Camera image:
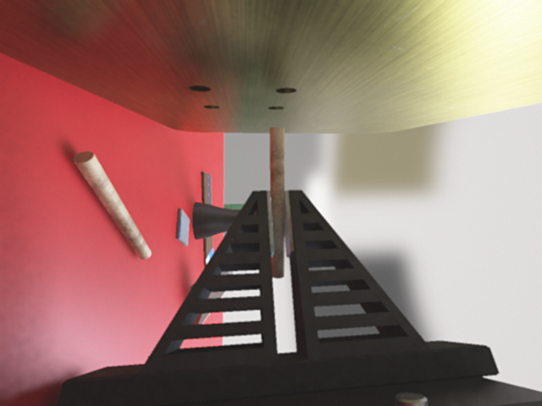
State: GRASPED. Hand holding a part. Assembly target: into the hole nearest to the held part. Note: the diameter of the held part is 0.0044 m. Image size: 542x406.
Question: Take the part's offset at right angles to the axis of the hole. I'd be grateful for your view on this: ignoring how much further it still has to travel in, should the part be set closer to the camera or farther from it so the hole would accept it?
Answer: farther
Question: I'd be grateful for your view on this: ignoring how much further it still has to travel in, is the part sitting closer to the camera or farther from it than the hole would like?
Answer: closer
